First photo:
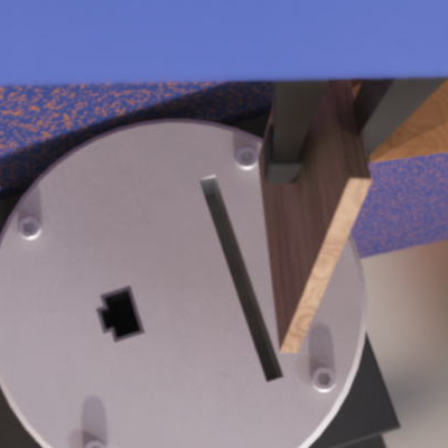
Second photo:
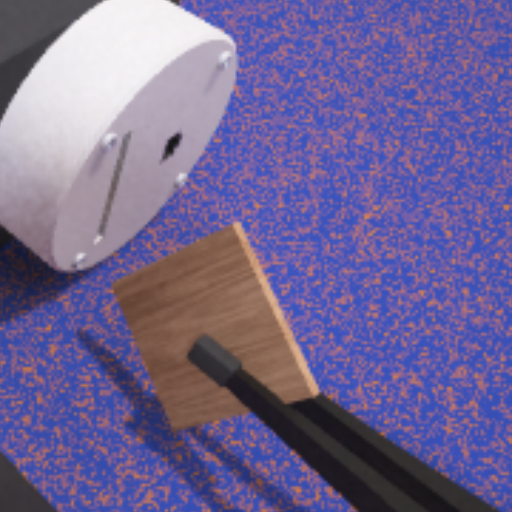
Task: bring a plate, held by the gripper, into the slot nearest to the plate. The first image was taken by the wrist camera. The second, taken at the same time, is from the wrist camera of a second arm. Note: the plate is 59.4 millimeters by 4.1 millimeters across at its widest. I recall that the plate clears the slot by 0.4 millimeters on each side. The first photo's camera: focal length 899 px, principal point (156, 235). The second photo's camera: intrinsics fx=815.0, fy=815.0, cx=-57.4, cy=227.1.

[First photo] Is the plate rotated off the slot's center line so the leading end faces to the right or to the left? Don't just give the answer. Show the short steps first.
Leading end at (275, 248)
50 mm back along its center line: (327, 97)
If it were straight, that would be at (292, 205)
The difference has a component of 41.3 px to the right
At about 5.15 px/mm, that's 41.3 / 5.15 = 8.0 mm
Its back end leans asin(8.0 / 50) = 9° that way, so its leading end points to the left
Final answer: Left
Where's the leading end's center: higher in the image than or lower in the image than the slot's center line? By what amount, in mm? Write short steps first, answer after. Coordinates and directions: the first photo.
Leading end at (275, 248), slot at (240, 276)
Gap along the axis ≈ 33.1 mm
Pushed straight in, it lands at (268, 268)
Its miss has a component of 7.8 px toward the top of the picture
Scale that way ≈ 3.53 px/mm
Offset = 7.8 / 3.53 = 2.2 mm
Final answer: Higher, 2.2 mm
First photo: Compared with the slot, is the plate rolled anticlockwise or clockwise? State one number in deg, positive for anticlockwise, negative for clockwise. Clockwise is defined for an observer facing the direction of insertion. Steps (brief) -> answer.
Across its leading end, its midline runs from (267, 248) to (283, 249)
Matched to the slot, that would run from (268, 250) to (283, 247)
So it's rolled about 17° clockwise
Final answer: -17
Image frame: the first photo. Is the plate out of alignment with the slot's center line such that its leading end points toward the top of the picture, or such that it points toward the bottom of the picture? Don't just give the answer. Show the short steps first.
Leading end at (275, 248)
50 mm back along its center line: (327, 97)
If it were straight, that would be at (292, 205)
The difference has a component of 116.8 px toward the top of the picture
At about 4.94 px/mm, that's 116.8 / 4.94 = 23.6 mm
Its back end leans asin(23.6 / 50) = 28° that way, so its leading end points toward the bottom of the picture
Final answer: Down
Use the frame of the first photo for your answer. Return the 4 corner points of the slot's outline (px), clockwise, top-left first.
(198, 179), (215, 174), (283, 376), (266, 382)
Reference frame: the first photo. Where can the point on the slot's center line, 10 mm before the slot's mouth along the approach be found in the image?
(241, 271)
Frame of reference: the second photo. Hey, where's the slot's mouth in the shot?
(112, 190)
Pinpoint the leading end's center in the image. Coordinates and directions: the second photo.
(169, 254)
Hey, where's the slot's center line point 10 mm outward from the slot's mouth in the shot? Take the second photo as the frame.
(133, 205)
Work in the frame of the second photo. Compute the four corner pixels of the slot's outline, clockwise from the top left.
(123, 135), (132, 129), (103, 237), (95, 243)
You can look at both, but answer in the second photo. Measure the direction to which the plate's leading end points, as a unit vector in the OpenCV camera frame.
[-0.35, -0.91, 0.21]
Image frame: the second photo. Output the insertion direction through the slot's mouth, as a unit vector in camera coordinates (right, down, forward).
[-0.67, -0.58, 0.46]
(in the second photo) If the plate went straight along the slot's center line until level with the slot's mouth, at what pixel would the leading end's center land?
(98, 200)
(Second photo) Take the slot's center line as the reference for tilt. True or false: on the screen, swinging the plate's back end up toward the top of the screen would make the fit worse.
False
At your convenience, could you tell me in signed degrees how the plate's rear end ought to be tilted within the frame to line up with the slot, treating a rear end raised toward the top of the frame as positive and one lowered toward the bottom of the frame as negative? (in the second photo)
+29°
